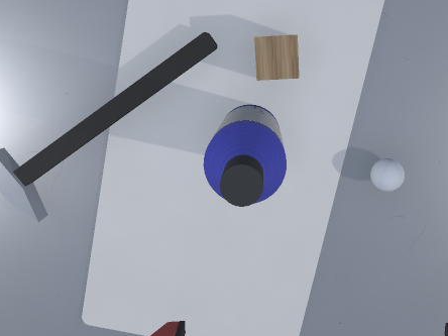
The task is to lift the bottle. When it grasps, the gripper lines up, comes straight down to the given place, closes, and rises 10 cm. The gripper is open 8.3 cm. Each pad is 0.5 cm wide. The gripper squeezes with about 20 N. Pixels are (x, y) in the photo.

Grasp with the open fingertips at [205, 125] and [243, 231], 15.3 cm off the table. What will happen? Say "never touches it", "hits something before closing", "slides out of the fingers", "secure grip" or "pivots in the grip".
slides out of the fingers
